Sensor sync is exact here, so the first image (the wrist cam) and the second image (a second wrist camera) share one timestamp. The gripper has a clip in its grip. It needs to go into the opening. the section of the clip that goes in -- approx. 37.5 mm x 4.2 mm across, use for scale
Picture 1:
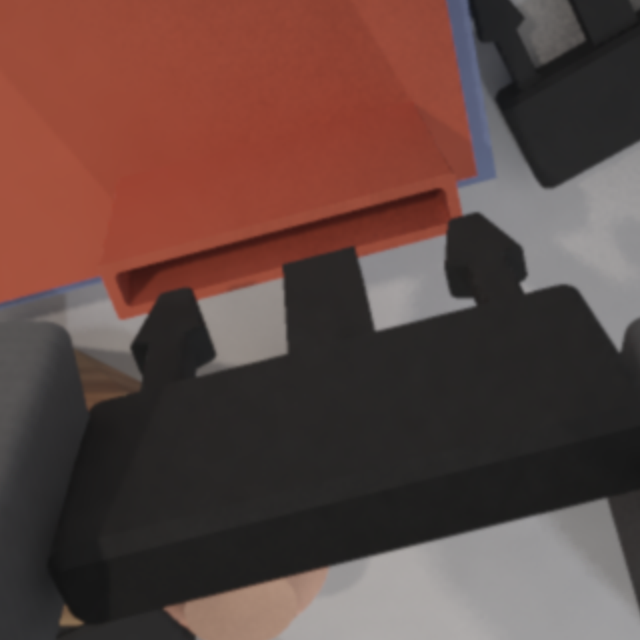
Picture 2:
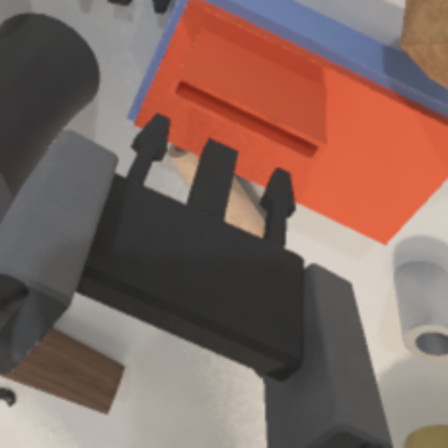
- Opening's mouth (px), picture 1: (284, 247)
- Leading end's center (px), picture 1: (323, 270)
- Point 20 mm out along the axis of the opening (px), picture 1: (298, 349)
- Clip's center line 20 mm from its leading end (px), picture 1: (339, 383)
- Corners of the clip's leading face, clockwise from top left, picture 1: (155, 294), (482, 210), (489, 246), (168, 329)
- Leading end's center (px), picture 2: (221, 148)
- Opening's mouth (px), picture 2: (246, 119)
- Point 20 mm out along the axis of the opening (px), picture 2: (232, 183)
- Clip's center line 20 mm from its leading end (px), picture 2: (200, 228)
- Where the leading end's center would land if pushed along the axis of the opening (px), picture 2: (229, 118)
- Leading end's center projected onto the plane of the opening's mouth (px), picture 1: (313, 224)

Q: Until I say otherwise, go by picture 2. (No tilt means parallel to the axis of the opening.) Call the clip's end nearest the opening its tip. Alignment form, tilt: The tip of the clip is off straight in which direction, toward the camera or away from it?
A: The tip is off straight by 3° toward the camera.

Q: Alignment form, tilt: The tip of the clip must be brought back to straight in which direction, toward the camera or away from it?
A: The tip must be brought back 3° away from the camera.

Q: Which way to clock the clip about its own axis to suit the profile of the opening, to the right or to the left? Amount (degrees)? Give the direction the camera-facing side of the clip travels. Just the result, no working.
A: 0°

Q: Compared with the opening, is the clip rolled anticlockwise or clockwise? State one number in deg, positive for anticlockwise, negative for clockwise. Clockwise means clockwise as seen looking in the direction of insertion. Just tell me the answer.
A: 0

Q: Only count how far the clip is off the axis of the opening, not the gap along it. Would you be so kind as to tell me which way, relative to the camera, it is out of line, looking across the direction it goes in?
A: Away from the camera

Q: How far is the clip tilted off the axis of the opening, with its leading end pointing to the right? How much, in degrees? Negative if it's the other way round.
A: -1

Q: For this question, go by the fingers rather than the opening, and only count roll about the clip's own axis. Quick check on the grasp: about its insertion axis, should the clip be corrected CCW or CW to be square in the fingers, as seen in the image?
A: CW

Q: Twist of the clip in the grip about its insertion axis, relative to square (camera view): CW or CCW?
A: CCW

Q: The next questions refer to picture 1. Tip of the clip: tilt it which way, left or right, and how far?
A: 2° to the left

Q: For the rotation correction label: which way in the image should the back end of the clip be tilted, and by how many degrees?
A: Right, 2°

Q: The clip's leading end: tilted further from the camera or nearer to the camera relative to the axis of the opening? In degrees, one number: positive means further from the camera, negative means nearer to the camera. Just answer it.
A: 3

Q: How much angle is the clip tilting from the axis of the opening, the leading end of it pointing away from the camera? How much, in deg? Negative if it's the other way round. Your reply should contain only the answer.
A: 3

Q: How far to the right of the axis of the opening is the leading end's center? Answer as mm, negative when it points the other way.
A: 3.7

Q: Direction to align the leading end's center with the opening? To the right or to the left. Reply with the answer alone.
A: Left
